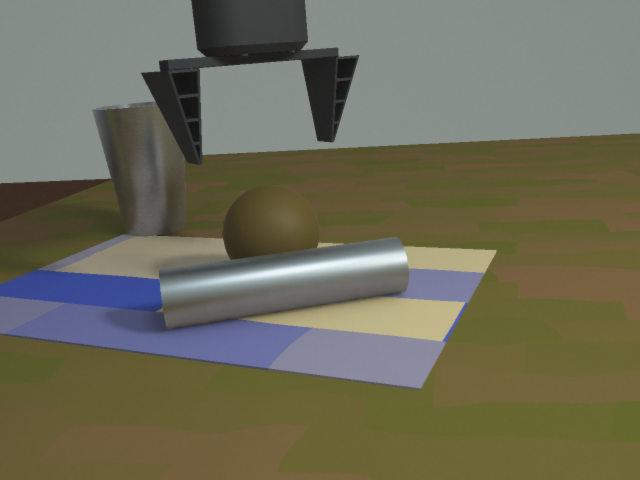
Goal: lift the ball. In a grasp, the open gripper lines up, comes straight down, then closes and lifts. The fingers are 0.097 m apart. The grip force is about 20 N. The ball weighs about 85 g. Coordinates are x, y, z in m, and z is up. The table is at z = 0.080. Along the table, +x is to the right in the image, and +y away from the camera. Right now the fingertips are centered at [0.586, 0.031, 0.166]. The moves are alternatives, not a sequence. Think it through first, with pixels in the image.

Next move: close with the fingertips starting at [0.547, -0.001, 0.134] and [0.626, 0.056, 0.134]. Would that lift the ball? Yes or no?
Open fingertips: [202, 216] and [327, 188]
Their height above the table: 0.054 m
Way in: clear.
The fingers overlap it by 0.011 m from their tips.
They meet a corner or a slope.
That's too steep for friction to hold.
Answer: No

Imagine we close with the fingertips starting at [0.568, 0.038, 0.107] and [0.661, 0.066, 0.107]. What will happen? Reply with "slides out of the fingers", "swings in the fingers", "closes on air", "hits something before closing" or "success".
Open fingertips: [247, 237] and [378, 218]
Their height above the table: 0.027 m
Way in: a finger hits the ball at [243, 194].
Answer: hits something before closing
